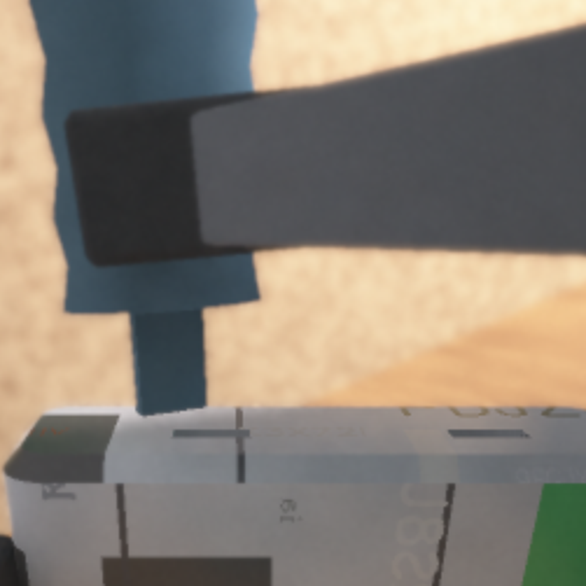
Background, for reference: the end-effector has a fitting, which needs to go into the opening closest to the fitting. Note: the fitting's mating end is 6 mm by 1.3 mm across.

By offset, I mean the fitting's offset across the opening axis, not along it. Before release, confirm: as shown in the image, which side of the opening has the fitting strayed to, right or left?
Left
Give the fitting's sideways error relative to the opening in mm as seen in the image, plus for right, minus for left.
-3 mm
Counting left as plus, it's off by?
3 mm
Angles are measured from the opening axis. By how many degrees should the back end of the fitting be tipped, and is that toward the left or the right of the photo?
2°, toward the right.
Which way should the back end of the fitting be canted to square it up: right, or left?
It should be canted right.
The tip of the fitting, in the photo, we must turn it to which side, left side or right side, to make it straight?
left
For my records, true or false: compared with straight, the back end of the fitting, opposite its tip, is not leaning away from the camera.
False
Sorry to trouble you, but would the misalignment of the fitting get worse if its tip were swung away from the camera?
No
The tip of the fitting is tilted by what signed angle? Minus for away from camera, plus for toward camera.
+5°
